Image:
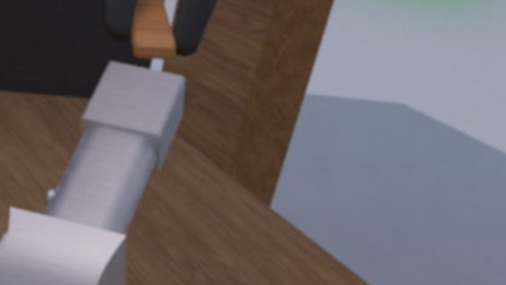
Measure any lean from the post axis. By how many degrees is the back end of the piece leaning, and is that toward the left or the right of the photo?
24°, toward the left.
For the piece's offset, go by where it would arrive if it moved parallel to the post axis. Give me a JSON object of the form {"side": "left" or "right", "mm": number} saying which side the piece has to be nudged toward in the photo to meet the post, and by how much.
{"side": "right", "mm": 3.9}
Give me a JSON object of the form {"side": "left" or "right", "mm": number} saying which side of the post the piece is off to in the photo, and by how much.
{"side": "left", "mm": 3.9}
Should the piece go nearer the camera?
Yes
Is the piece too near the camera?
No
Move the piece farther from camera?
No
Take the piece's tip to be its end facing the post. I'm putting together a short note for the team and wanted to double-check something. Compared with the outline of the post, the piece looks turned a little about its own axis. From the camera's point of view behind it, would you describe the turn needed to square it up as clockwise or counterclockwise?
Clockwise
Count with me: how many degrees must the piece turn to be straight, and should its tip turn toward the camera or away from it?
13 degrees, away from the camera.
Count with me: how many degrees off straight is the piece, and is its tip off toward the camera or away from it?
13 degrees, toward the camera.
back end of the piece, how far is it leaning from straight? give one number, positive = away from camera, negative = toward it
+13°
